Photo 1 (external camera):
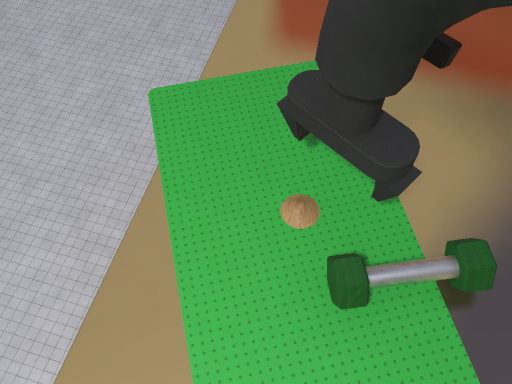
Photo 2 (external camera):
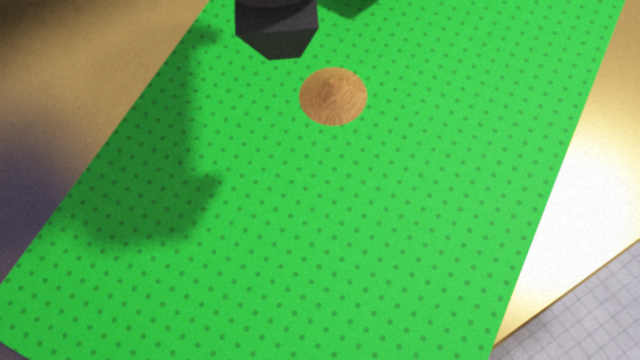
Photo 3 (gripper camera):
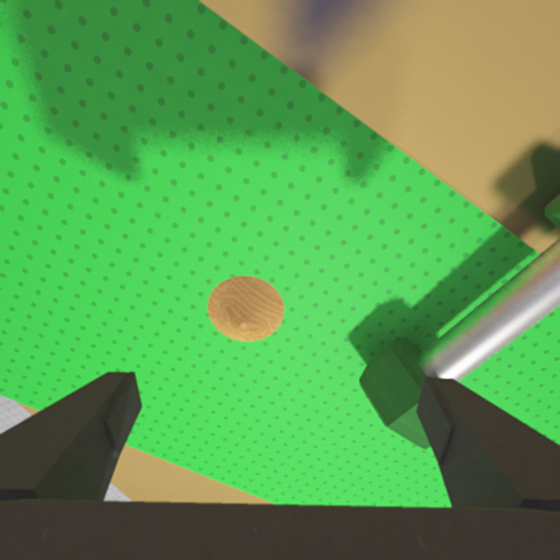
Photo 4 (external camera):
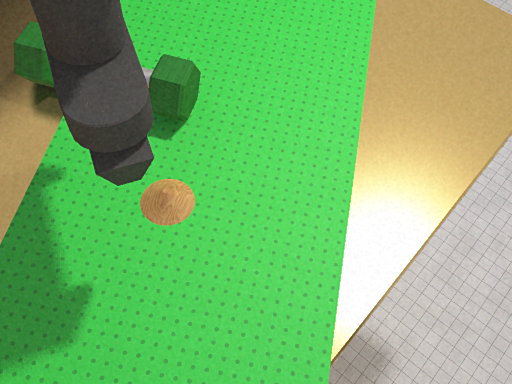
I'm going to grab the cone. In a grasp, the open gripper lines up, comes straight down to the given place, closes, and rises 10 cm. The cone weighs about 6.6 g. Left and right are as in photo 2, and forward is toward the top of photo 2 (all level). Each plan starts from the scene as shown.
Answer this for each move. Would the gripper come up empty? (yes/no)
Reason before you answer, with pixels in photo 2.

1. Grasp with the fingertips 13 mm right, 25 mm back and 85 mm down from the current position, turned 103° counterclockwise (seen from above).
Open fingertips: (240, 115) and (377, 76)
Their height above the table: 10 mm
Way in: clear.
The fingers overlap it by 7 mm from their tips.
They meet a corner or a slope.
That's too steep for friction to hold.
Answer: yes

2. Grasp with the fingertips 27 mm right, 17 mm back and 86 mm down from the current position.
Open fingertips: (325, 28) and (337, 148)
Their height above the table: 10 mm
Way in: clear.
The fingers overlap it by 8 mm from their tips.
They meet a corner or a slope.
That's too steep for friction to hold.
Answer: yes
